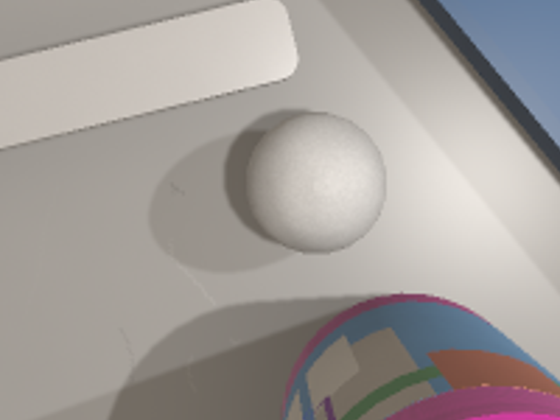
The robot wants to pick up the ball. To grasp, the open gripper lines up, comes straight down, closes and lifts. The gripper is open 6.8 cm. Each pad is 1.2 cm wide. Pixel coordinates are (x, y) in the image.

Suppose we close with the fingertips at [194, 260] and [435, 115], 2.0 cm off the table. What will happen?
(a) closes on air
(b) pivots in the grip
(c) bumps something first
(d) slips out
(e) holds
e
